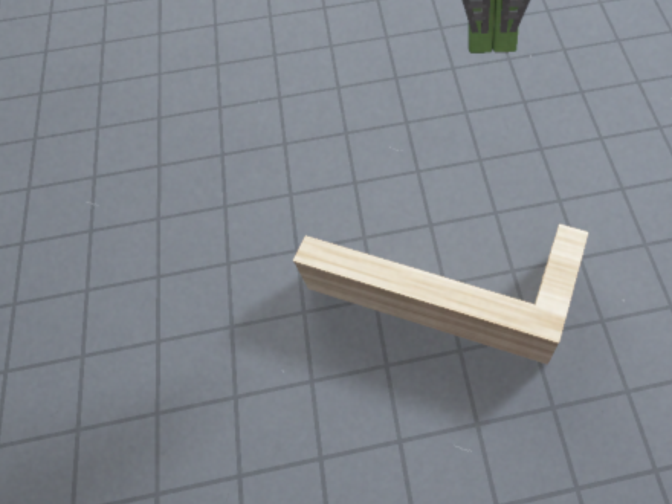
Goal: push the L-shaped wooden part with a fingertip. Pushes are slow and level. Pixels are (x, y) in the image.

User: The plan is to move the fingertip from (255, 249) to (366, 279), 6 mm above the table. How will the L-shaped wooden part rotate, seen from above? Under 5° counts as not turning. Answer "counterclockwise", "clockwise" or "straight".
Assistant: straight

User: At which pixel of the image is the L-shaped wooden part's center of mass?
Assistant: (461, 295)

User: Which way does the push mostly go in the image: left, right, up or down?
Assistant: right
